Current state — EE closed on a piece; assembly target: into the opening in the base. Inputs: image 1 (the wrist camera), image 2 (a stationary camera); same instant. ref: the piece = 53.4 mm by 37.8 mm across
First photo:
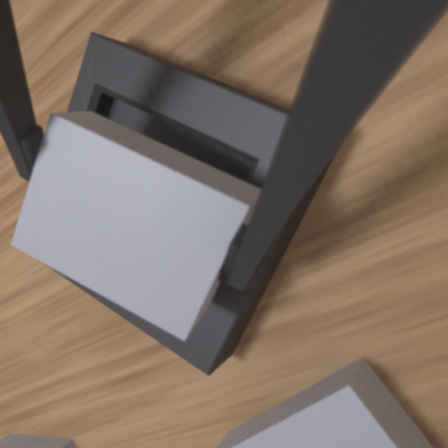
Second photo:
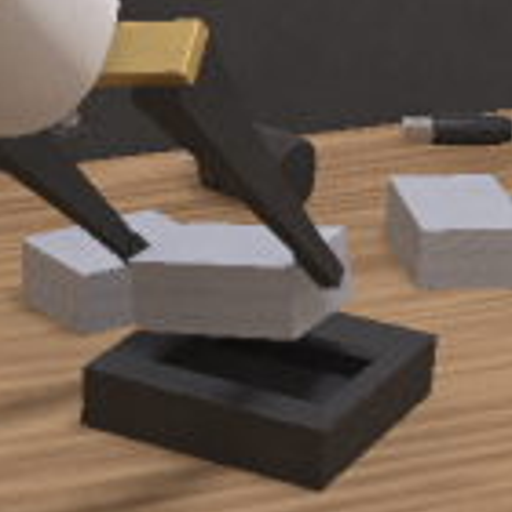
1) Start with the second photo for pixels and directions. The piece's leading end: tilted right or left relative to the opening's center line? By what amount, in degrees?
right, 9.4°
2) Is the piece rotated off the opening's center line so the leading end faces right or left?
right
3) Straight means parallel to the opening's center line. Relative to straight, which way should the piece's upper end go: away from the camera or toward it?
Its upper end should go toward the camera.
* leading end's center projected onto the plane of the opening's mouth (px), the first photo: [166, 207]
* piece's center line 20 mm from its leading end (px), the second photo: [237, 251]
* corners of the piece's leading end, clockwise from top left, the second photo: [137, 330], [198, 291], [352, 298], [294, 340]
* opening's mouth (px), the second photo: [265, 356]
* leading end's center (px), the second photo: [244, 314]
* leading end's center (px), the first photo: [148, 210]
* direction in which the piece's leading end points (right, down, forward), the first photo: [0.37, -0.24, 0.90]
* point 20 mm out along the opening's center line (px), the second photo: [268, 295]
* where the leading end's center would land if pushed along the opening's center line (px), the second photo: [242, 346]
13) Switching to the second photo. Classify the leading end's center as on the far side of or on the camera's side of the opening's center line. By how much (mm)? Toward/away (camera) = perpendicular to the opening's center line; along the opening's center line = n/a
far side, 6.7 mm
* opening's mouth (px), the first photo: [145, 185]
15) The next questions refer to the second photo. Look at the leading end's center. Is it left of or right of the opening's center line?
left
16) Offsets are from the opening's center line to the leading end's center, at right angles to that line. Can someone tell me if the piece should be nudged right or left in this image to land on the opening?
It should be nudged right.
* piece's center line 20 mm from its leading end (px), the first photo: [121, 225]
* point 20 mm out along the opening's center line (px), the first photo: [108, 189]
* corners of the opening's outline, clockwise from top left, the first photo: [97, 91], [250, 162], [195, 283], [61, 203]
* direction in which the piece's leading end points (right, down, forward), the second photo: [0.15, 0.91, 0.38]
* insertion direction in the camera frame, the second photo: [0.00, 0.87, 0.49]
